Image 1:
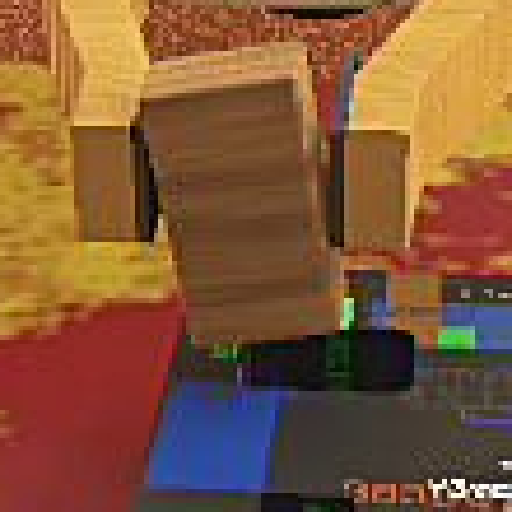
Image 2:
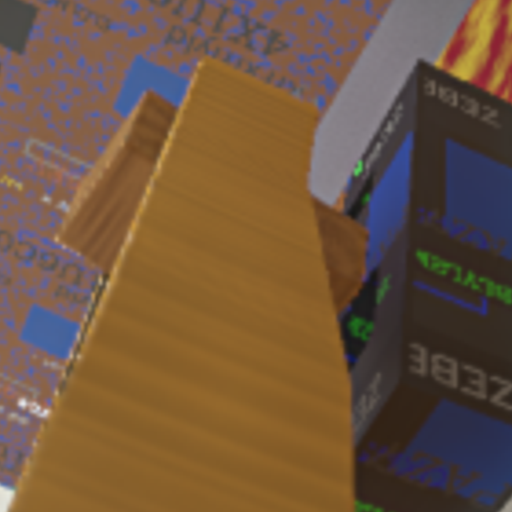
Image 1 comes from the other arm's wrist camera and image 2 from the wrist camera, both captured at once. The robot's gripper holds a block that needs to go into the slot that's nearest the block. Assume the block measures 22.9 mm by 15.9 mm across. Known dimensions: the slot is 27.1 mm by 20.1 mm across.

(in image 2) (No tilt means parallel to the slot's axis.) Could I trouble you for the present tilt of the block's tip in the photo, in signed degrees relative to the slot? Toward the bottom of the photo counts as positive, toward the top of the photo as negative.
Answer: +7.6°
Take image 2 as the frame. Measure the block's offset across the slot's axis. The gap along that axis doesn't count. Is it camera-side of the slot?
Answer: Yes.
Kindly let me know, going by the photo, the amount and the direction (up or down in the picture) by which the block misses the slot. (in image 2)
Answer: Up, 6.4 mm
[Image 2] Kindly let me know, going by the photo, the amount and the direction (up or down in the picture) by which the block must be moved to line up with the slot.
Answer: Down, 6.4 mm
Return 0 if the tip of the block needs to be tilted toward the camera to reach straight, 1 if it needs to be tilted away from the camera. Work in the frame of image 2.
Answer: 0
